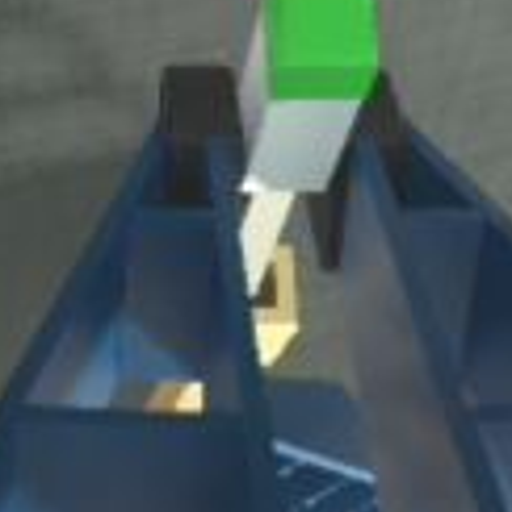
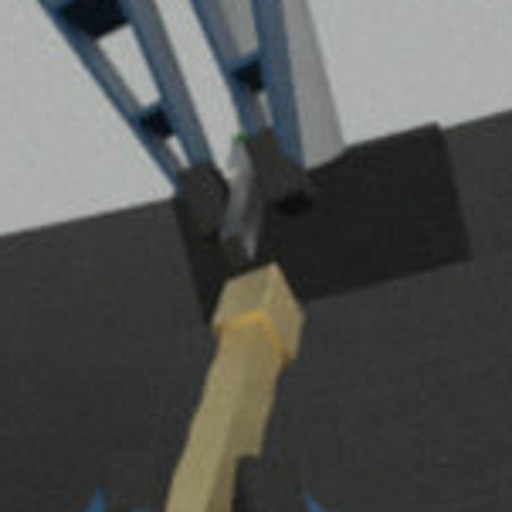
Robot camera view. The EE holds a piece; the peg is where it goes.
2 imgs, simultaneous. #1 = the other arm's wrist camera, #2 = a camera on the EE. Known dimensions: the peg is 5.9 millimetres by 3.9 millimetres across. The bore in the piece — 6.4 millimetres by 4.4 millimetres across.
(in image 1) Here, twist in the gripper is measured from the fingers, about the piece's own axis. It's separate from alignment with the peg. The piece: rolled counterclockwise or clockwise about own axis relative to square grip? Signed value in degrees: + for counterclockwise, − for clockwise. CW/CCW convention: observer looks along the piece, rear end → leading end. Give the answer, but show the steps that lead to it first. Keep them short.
Across its leading end, its midline runs from (220, 284) to (296, 285)
Square in the fingers, that would run from (227, 303) to (289, 267)
So it's rolled about 32° counterclockwise
Final answer: 32

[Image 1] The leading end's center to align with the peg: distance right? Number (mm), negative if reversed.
-3.1

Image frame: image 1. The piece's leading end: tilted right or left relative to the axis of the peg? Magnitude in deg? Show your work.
Leading end at (258, 285)
50 mm back along its center line: (191, 391)
If it were straight, that would be at (214, 396)
The difference has a component of 22.9 px left
At about 6.8 px/mm, that's 22.9 / 6.8 = 3.4 mm
Its rear end leans asin(3.4 / 50) = 4° that way, so its leading end points right
Final answer: 4° right

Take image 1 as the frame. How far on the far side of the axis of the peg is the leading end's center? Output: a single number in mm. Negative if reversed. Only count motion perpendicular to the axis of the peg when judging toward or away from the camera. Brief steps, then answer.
Image 1: leading end at (258, 285), peg at (235, 271)
Image 2: leading end at (265, 300), peg at (235, 251)
Let g be the gap along the axis, d the offset away from image 1's camera, and s the offset to the right in image 1
s ≈ 3.1 mm
In image 1 it looks 0.8 mm out along the axis: 0.38 g - 0.93 d + 0.02 s = 0.8
In image 2 it looks 7.0 mm out along the axis: 0.39 g + 0.47 d - 0.79 s = 7.0
Solving: g = 16.9 mm, d = 6.1 mm
Final answer: 6.1
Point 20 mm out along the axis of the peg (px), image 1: (216, 326)
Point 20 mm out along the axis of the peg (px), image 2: (224, 296)
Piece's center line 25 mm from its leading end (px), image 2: (244, 373)
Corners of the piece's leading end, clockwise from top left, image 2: (225, 282), (275, 262), (304, 318), (254, 337)
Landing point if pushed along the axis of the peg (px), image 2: (271, 262)
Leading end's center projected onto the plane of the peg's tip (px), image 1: (278, 235)
